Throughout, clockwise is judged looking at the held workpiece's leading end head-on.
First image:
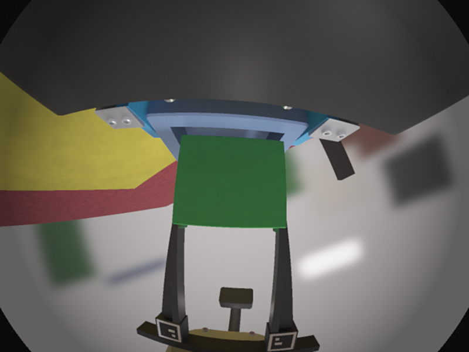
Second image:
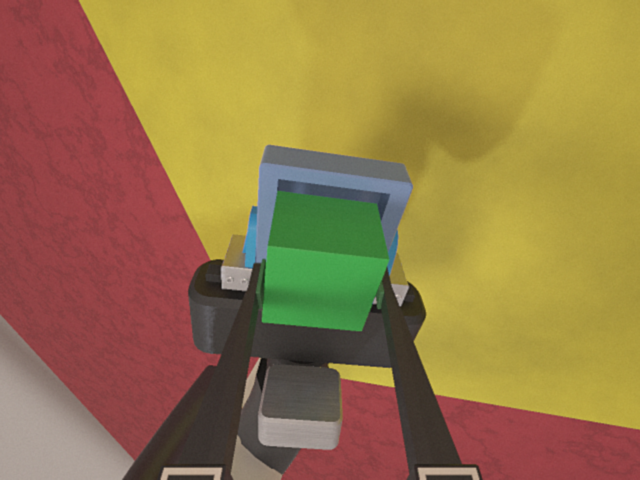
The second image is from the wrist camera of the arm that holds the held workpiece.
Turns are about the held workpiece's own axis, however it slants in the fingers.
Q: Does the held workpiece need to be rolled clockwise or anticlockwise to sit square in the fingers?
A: clockwise
